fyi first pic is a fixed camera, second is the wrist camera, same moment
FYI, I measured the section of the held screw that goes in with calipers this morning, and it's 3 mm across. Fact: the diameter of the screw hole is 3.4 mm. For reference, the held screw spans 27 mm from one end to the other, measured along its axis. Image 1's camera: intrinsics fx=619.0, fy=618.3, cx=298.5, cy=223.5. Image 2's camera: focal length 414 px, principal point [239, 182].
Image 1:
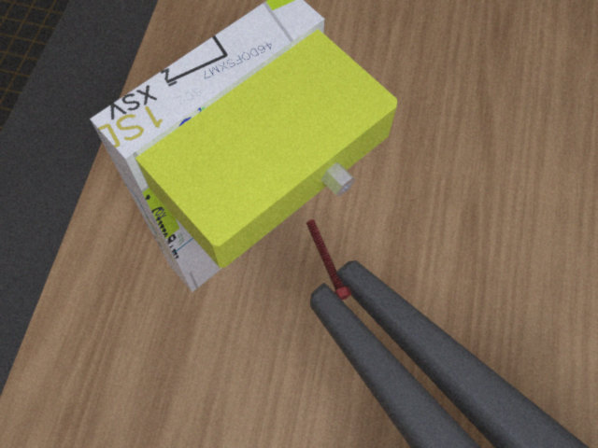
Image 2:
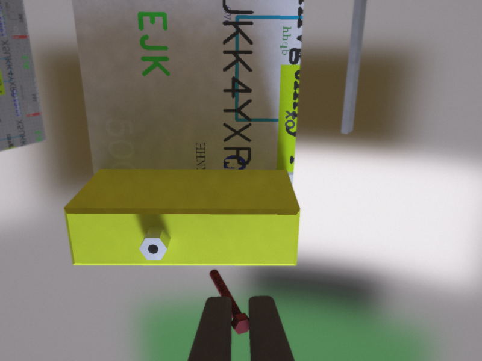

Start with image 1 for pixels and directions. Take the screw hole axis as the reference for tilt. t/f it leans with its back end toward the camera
true

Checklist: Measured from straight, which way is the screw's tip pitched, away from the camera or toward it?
The tip is pitched 7.2° away from the camera.

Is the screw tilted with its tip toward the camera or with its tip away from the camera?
It's tilted 7.2° with its tip away from the camera.

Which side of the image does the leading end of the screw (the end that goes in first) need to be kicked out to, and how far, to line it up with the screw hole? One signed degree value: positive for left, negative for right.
18.7°

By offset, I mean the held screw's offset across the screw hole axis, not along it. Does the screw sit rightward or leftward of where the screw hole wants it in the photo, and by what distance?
Leftward, 16 mm

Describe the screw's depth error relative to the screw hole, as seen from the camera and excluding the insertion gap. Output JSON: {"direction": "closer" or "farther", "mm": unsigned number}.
{"direction": "closer", "mm": 13}
